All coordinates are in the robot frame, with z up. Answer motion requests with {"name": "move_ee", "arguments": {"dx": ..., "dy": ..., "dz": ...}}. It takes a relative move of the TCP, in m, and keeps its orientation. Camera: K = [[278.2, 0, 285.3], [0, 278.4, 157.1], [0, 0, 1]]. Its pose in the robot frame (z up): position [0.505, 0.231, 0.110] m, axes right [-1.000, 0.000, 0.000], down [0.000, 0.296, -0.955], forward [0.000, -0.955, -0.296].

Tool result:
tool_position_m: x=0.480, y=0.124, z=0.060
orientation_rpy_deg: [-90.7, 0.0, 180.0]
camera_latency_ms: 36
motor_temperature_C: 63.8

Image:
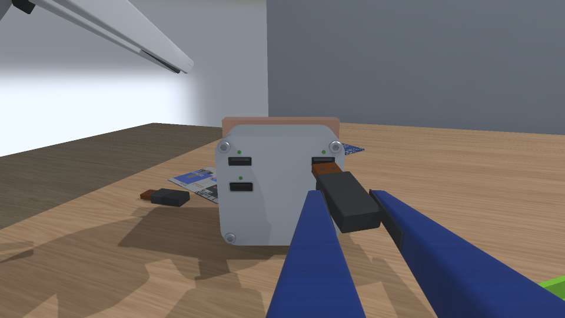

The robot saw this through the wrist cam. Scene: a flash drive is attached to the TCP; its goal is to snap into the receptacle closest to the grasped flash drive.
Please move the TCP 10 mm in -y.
{"name": "move_ee", "arguments": {"dx": 0.000, "dy": -0.010, "dz": 0.000}}
